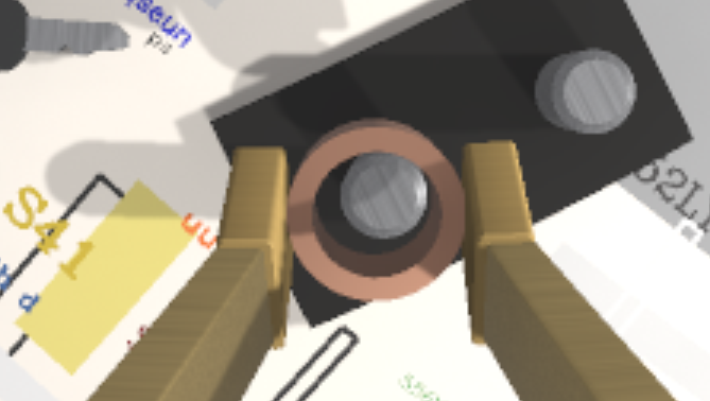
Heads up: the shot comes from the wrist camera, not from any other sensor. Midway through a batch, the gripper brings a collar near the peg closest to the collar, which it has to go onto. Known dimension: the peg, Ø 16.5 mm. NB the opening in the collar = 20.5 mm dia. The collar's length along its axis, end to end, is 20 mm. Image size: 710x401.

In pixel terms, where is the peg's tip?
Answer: x=383, y=197
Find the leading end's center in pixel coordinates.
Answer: x=373, y=198
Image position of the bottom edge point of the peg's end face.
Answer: x=383, y=229
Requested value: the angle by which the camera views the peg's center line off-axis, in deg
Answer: 6°
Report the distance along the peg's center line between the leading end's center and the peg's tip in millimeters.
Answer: Unclear from nearly end-on: roughly 7 to 29 mm. A side view would settle it.
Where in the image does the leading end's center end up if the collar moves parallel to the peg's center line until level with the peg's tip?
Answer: x=375, y=189
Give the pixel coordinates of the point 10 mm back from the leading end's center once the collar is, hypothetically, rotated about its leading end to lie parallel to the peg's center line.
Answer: x=372, y=204
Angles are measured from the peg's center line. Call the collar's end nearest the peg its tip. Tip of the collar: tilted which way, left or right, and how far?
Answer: 3° to the left
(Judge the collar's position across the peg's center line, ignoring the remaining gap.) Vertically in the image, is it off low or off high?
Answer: High
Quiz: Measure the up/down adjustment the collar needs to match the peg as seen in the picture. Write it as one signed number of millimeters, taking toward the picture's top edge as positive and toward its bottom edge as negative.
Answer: -1 mm
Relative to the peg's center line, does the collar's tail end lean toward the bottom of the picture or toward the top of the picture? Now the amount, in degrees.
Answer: down, 2°
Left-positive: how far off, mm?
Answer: 2 mm
